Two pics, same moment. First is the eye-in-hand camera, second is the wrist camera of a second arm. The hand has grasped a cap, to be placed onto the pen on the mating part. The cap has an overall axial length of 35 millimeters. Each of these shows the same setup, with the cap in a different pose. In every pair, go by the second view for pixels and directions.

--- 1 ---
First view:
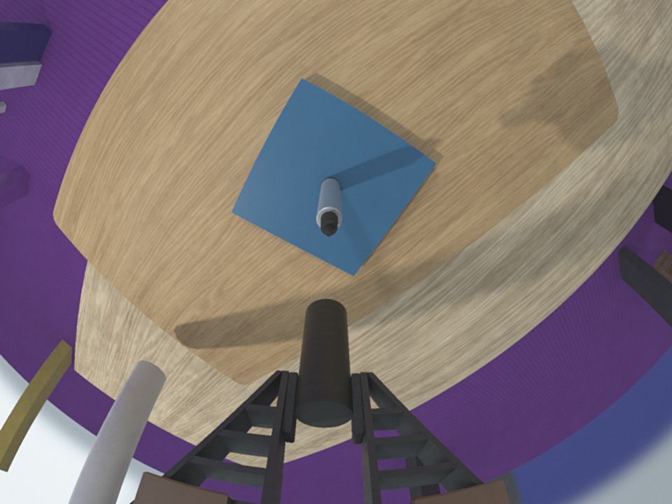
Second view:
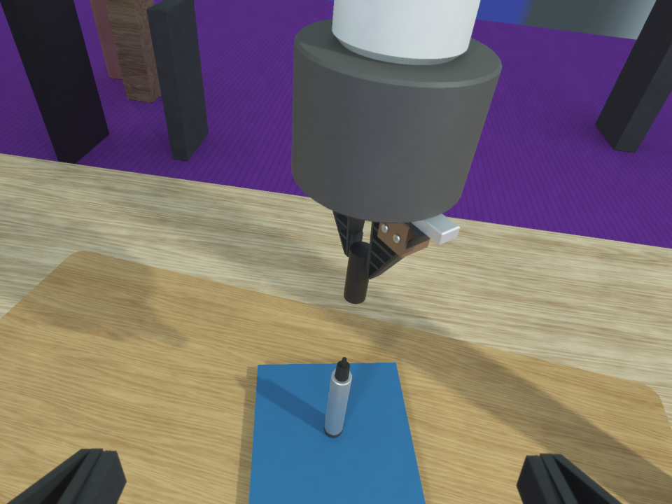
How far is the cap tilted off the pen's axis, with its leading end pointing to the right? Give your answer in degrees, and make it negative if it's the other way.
0
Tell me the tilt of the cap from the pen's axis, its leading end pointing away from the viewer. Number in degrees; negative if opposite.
0
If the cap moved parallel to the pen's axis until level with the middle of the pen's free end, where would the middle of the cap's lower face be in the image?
(344, 358)
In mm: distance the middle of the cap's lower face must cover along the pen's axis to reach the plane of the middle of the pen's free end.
59 mm

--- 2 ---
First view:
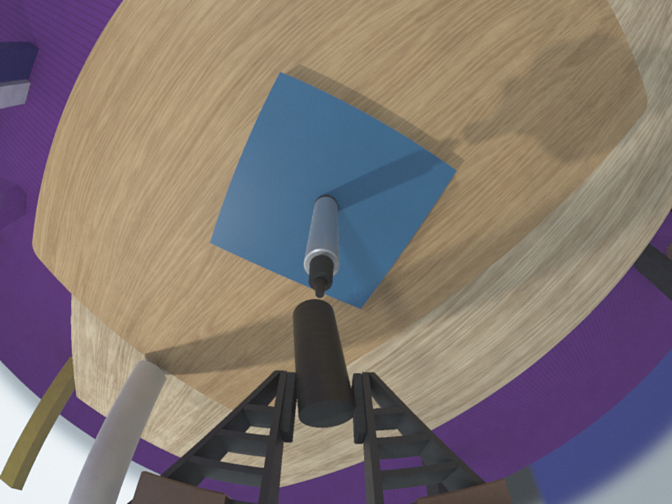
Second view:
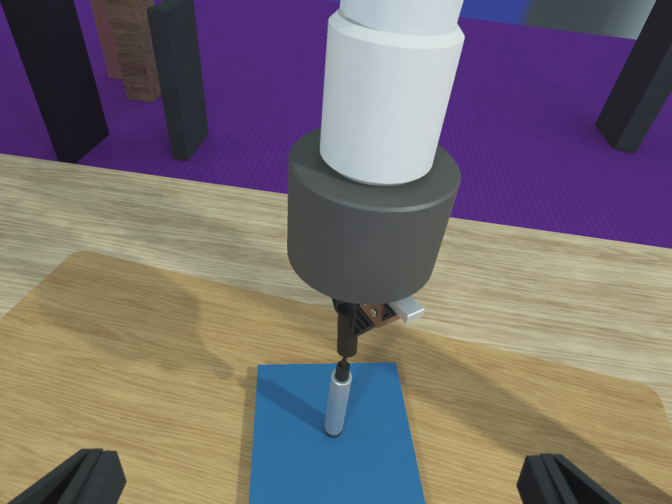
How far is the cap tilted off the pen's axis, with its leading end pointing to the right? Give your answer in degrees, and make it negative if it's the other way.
5
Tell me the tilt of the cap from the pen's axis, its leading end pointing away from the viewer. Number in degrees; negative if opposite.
-6
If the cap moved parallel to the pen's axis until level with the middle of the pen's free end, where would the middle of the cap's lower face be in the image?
(345, 360)
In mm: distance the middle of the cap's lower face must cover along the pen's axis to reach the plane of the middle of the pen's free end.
11 mm

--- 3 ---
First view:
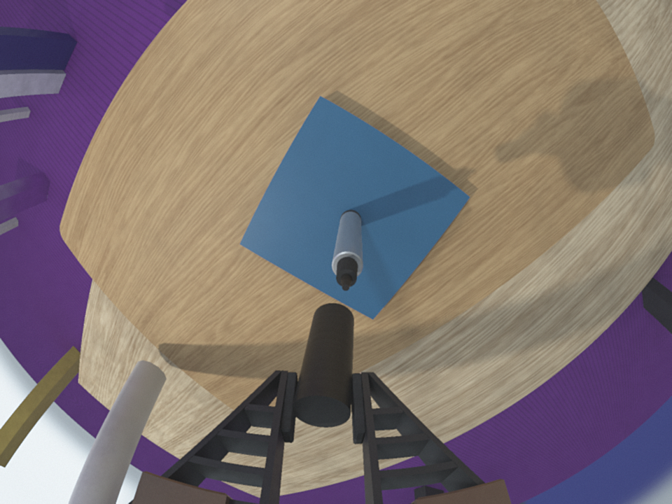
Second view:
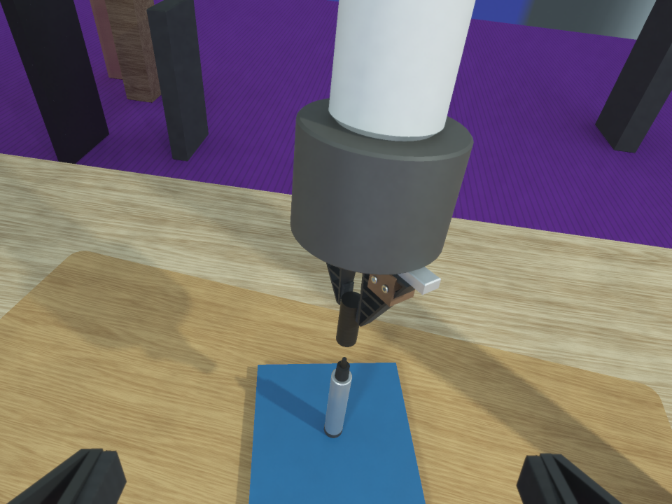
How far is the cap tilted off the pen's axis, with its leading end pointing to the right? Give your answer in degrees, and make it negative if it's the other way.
0
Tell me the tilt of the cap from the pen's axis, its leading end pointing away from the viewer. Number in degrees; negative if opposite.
0
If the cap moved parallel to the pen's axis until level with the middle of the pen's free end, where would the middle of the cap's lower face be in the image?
(342, 364)
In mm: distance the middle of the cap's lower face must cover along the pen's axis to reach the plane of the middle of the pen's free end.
26 mm

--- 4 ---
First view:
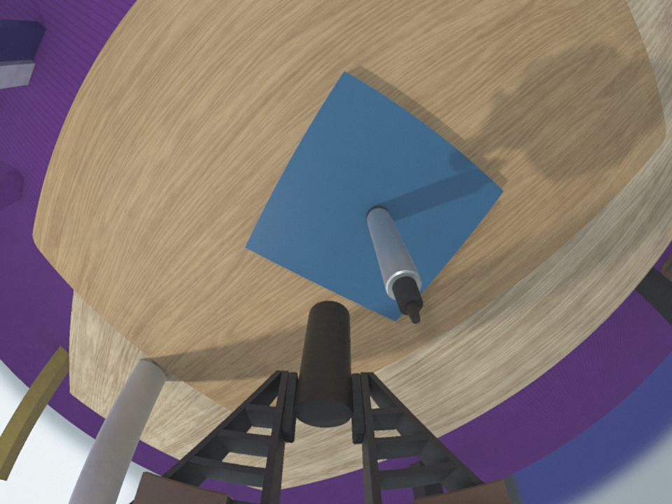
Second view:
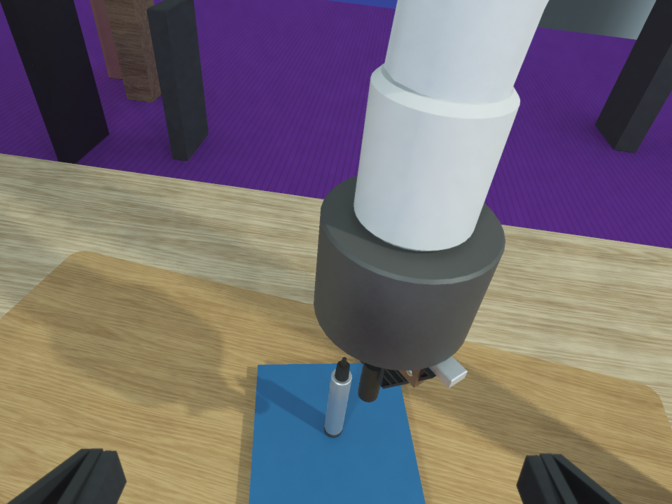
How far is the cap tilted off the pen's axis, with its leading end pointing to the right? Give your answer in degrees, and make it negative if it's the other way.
0
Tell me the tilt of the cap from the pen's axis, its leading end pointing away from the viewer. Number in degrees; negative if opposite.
3
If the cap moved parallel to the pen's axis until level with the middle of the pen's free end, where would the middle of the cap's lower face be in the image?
(367, 393)
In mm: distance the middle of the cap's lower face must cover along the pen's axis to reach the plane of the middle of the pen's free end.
0 mm

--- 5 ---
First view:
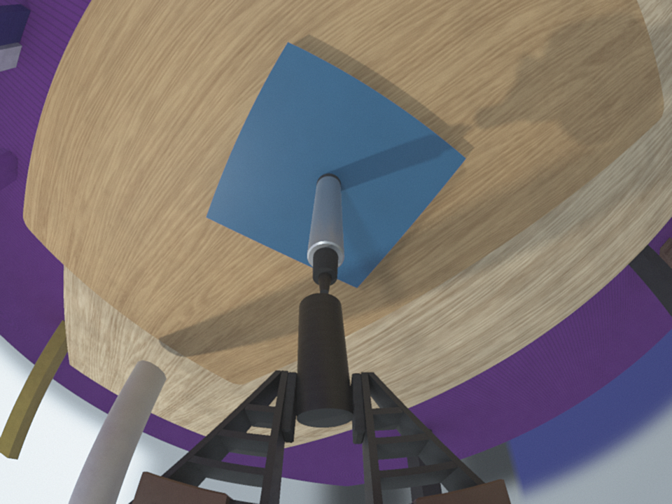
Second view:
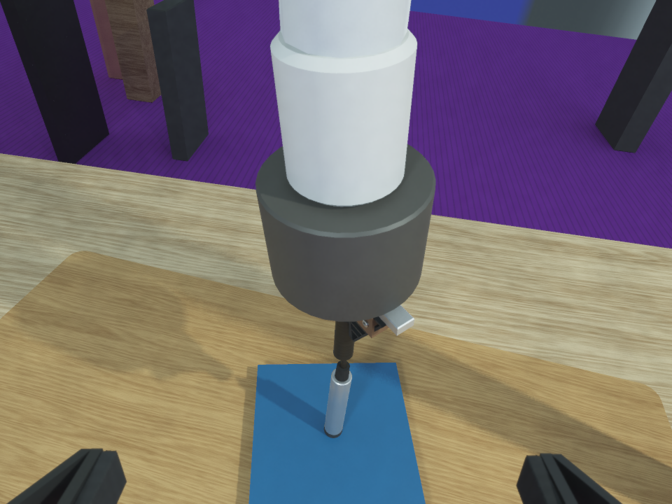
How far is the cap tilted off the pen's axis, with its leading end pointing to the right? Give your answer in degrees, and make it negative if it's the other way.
2
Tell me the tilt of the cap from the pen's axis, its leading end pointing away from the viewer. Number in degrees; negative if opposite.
-3
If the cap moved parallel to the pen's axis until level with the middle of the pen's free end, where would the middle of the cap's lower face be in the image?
(341, 361)
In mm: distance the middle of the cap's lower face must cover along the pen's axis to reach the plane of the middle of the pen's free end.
9 mm
